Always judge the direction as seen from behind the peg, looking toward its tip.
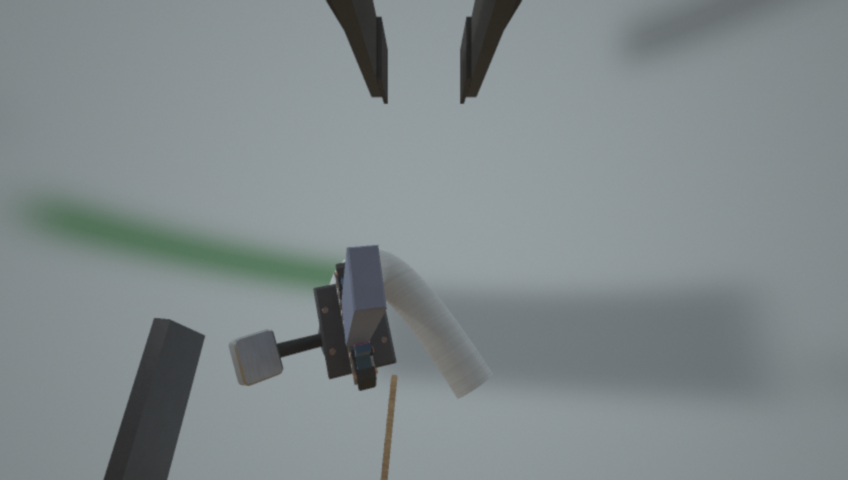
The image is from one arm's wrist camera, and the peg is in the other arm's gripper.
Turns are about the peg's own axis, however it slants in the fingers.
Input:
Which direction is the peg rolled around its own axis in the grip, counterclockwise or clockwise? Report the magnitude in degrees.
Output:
5.1° counterclockwise
